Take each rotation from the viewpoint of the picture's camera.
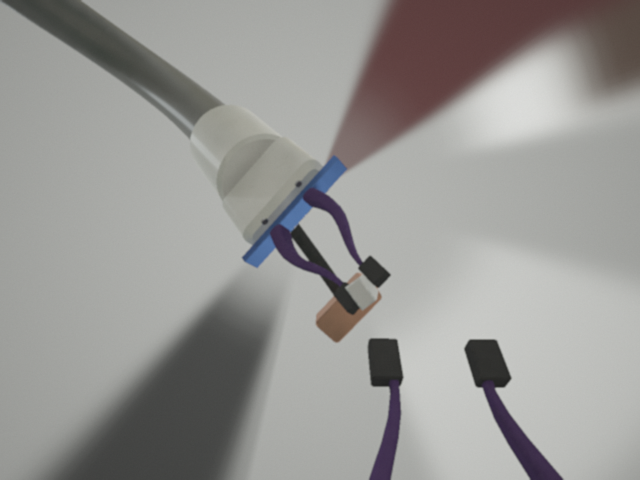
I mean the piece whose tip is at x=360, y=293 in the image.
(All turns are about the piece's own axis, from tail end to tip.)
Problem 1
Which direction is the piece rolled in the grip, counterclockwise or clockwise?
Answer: clockwise
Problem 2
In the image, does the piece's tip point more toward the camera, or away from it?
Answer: toward
